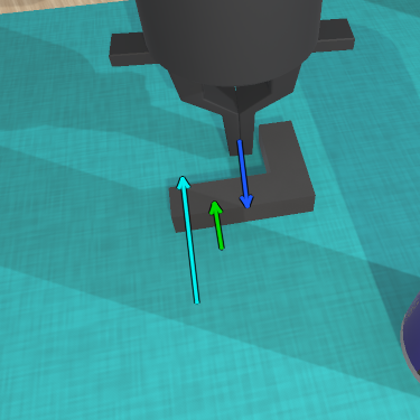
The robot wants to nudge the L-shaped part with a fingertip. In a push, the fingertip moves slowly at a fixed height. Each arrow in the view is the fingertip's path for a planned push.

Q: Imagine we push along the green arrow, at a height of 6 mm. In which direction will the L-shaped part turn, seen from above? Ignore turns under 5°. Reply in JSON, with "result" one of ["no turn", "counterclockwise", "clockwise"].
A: {"result": "clockwise"}

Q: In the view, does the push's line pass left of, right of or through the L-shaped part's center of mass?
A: Left of it

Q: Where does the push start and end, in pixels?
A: From (221, 248) to (214, 203)
